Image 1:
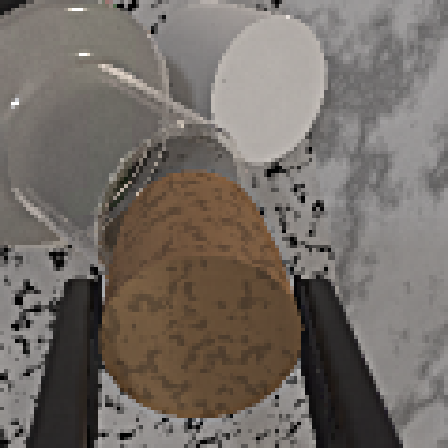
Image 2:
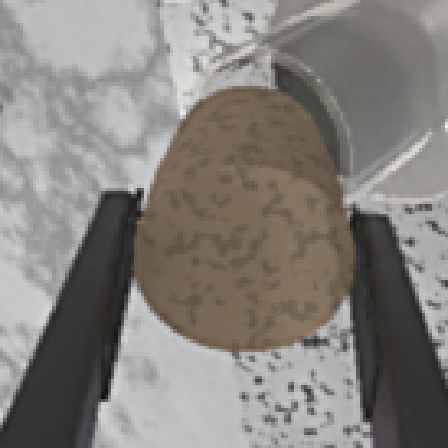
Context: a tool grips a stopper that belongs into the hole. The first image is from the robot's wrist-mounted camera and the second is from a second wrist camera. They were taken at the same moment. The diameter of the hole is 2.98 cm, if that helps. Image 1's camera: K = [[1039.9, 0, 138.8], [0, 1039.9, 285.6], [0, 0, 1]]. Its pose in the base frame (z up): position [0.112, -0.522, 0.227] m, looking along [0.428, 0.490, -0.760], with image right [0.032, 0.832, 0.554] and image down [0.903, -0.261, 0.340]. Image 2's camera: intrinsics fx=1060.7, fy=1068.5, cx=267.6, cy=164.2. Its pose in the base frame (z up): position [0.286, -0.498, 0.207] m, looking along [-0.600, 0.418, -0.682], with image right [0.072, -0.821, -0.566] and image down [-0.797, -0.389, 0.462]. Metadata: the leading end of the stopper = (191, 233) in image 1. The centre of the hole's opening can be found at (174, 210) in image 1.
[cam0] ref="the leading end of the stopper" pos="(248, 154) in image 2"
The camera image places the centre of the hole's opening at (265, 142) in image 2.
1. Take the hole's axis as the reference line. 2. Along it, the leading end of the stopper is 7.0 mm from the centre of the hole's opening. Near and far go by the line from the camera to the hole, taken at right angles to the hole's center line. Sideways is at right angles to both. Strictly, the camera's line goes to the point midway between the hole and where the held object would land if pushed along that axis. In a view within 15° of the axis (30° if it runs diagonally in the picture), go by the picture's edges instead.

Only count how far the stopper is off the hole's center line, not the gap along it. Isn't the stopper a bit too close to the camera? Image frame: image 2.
Yes
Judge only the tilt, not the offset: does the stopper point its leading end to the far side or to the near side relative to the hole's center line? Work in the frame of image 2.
Far side
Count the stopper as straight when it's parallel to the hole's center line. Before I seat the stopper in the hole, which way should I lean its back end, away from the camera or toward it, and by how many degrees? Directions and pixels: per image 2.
Away from the camera, by 25 degrees.
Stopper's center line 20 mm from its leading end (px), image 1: (197, 296)
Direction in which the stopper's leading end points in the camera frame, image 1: [0.00, -0.56, 0.83]
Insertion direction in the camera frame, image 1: [-0.55, -0.46, 0.70]
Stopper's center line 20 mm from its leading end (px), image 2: (245, 218)
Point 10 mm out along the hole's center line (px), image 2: (231, 163)
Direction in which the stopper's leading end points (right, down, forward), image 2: [0.00, -0.48, 0.88]
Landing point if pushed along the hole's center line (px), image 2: (271, 140)
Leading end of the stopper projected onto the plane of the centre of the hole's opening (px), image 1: (169, 216)
